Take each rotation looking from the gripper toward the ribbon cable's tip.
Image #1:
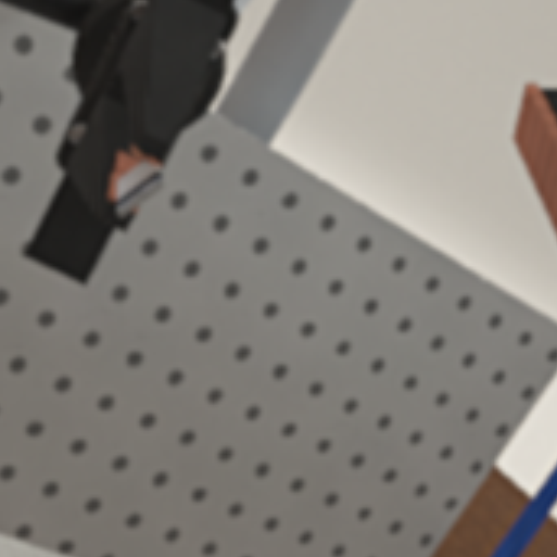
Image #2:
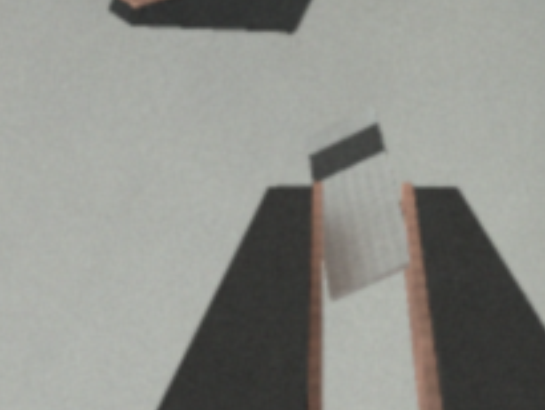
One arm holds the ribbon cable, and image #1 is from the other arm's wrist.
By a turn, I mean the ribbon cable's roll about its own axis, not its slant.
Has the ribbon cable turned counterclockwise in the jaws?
yes
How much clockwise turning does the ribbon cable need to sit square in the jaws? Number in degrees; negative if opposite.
26.4
